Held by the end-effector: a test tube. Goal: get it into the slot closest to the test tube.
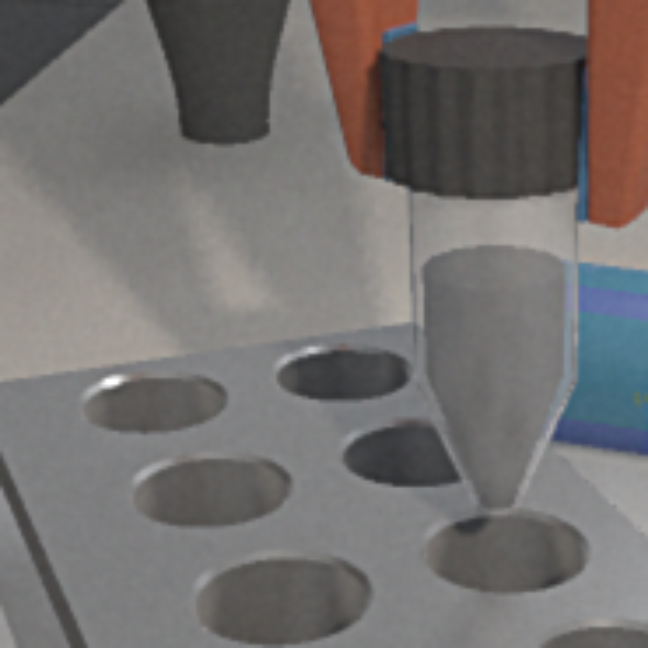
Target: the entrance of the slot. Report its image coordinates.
x=504, y=548
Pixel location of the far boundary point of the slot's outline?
x=505, y=510
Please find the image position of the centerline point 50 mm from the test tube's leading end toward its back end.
x=491, y=107
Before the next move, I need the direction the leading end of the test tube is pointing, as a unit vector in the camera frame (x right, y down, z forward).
[0.00, 0.90, 0.43]
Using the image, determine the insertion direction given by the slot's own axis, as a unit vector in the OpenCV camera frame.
[-0.04, 0.88, 0.46]
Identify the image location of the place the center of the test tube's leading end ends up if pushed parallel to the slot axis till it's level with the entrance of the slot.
x=495, y=552
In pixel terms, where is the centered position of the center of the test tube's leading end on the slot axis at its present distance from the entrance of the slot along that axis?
x=506, y=504
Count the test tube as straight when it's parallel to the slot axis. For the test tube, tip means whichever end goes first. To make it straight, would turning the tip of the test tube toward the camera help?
No
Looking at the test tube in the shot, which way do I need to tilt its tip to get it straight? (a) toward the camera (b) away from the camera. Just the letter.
b
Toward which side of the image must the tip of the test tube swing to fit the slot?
Left
